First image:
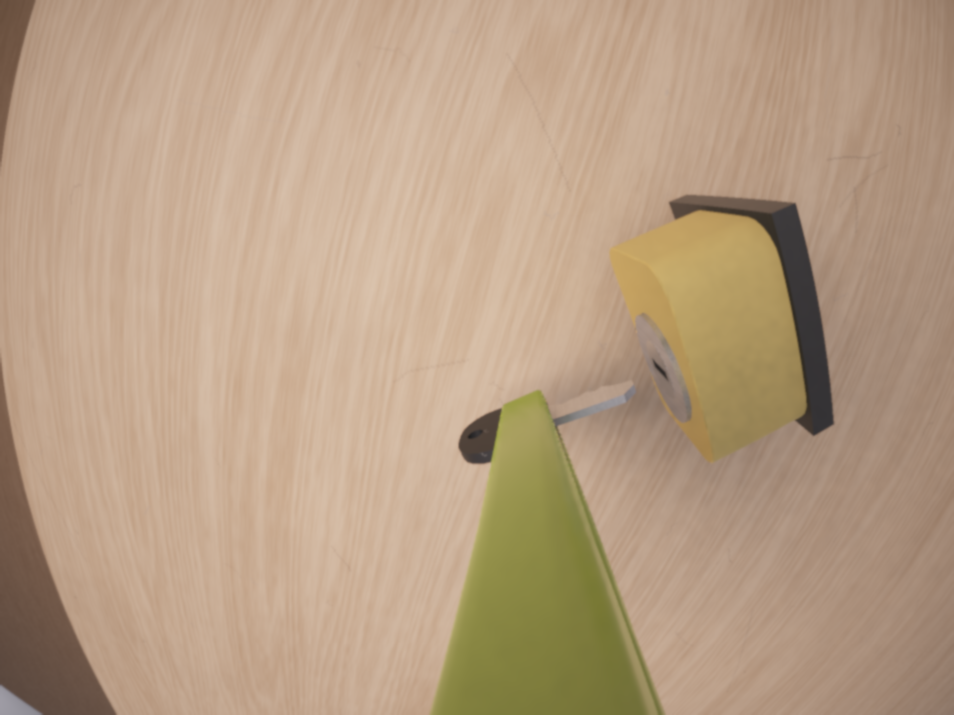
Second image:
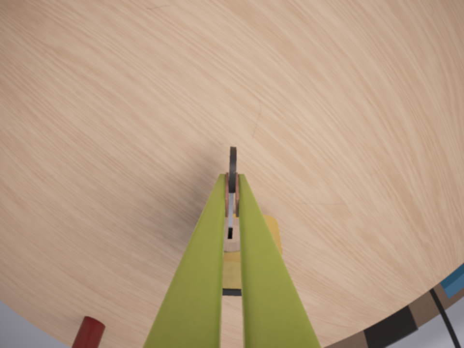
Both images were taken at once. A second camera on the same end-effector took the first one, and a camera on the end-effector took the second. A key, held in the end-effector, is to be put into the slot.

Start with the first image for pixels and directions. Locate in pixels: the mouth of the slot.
(660, 369)
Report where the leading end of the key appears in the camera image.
(633, 386)
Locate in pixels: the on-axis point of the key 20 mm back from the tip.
(552, 414)
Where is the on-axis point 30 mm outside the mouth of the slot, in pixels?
(543, 421)
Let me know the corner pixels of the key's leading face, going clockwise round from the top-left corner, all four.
(631, 380), (633, 384), (636, 392), (634, 387)
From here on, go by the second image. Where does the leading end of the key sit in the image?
(230, 225)
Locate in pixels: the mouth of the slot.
(230, 233)
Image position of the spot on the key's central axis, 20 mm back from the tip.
(231, 193)
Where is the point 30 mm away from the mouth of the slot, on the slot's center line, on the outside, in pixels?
(230, 188)
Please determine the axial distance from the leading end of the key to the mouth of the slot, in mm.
7.6 mm
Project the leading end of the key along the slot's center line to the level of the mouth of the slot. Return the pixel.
(230, 236)
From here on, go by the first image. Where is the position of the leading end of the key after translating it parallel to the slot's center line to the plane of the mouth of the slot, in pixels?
(663, 372)
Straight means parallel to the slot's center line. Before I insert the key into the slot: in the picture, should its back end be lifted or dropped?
Dropped
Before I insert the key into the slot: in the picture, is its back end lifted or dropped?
Lifted
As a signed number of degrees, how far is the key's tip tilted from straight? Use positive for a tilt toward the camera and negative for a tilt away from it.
+4°
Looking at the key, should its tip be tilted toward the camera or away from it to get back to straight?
away
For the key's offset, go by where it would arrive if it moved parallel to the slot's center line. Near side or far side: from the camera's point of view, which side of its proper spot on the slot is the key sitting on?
Near side
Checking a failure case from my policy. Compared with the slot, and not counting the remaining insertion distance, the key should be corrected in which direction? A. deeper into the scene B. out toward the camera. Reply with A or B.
A
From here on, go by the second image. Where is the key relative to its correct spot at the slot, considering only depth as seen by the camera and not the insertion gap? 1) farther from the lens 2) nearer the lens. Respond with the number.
2
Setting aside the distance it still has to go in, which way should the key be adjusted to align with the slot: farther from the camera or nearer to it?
Farther
